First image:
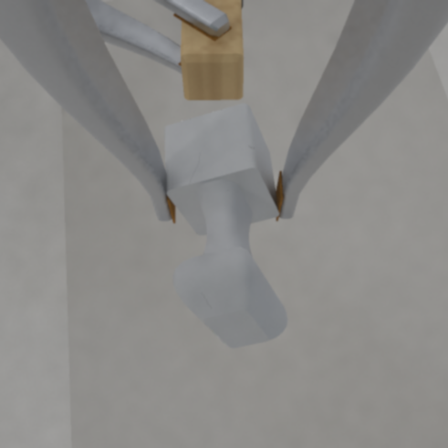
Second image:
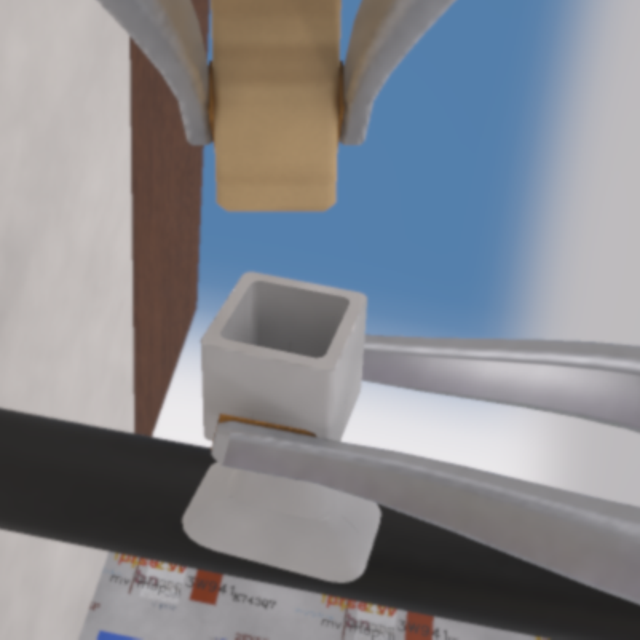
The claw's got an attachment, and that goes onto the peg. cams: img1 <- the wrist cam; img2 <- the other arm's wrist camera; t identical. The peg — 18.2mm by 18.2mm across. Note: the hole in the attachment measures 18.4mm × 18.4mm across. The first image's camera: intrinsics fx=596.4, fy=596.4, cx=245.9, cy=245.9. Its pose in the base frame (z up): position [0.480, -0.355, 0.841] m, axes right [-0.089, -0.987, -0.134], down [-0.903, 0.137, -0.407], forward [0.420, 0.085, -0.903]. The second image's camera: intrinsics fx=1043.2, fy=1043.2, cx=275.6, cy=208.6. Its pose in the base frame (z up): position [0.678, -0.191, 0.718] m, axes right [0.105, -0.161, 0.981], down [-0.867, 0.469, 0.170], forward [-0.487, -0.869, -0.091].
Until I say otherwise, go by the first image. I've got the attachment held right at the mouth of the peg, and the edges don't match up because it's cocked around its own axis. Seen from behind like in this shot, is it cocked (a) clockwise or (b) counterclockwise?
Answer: b

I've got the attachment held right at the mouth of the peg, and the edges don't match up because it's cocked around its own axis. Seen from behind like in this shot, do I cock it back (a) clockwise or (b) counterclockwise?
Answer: a

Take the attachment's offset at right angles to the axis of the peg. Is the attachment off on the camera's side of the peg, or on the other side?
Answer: the camera's side

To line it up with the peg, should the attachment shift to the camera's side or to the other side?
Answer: the other side

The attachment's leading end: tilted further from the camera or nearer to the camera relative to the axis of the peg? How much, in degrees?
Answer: nearer, 1°

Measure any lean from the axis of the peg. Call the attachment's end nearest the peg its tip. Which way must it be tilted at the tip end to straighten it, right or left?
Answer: right

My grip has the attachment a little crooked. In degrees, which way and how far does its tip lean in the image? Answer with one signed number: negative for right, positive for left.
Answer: 4°

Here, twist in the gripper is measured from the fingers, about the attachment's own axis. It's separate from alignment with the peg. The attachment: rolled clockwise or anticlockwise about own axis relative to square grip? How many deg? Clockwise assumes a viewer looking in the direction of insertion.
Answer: anticlockwise, 18°

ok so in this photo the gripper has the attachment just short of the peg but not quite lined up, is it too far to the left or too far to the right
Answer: too far to the right

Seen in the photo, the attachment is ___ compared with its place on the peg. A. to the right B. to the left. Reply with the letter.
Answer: A
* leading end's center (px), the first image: (219, 141)
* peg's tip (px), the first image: (213, 82)
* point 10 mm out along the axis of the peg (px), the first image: (213, 106)
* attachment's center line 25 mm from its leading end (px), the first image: (226, 218)
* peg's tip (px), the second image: (276, 191)
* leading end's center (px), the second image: (286, 317)
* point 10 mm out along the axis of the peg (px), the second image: (276, 246)
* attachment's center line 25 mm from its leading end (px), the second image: (284, 428)
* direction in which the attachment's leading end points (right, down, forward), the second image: [0.01, -0.87, -0.50]
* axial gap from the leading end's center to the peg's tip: 24.6 mm
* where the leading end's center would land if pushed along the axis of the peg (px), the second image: (287, 186)
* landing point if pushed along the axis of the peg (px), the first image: (218, 77)
